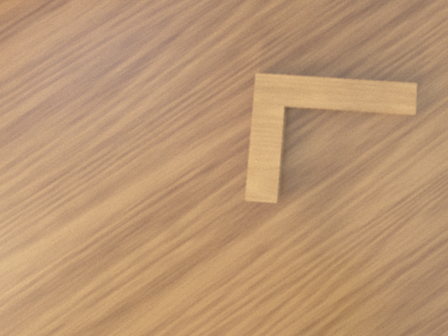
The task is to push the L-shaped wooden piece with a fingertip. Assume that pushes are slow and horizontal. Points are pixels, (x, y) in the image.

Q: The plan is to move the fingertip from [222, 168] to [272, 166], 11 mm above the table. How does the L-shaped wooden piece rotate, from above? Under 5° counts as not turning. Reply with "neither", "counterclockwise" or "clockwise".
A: counterclockwise

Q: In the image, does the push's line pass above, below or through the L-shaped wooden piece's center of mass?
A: Below it

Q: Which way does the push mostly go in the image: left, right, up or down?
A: right
